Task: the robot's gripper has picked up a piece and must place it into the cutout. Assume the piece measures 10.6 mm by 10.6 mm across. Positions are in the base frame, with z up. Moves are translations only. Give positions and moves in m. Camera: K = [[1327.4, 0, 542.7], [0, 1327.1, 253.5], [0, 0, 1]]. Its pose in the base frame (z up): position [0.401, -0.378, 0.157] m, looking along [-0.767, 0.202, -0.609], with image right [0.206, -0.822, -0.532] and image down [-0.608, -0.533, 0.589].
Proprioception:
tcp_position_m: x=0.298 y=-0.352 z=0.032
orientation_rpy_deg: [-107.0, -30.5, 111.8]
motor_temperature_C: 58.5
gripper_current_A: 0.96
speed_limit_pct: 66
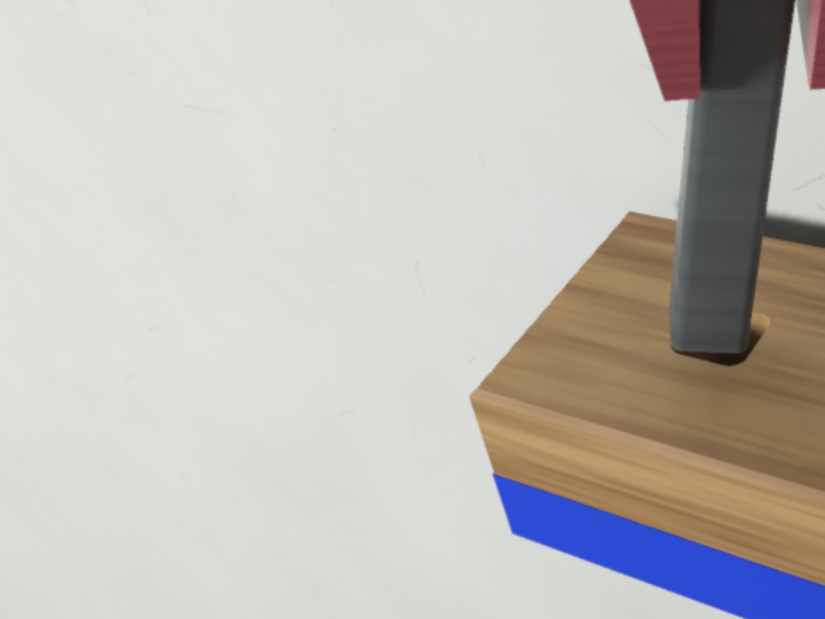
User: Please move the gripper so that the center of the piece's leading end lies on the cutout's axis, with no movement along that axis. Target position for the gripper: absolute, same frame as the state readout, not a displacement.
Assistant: x=0.297 y=-0.350 z=0.026
